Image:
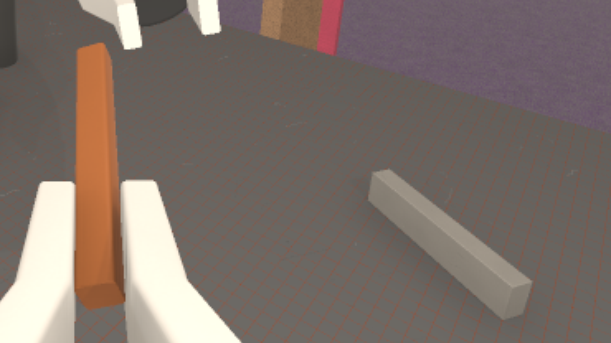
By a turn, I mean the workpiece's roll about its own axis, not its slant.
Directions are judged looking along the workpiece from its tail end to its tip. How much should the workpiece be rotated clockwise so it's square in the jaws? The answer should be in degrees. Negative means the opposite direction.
+19
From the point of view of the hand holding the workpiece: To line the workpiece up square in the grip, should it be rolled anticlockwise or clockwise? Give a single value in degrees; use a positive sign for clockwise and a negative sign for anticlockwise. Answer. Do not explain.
+19
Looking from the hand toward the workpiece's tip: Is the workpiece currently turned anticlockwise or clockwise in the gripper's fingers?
Anticlockwise
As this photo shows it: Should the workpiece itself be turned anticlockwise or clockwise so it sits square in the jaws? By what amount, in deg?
19 degrees clockwise
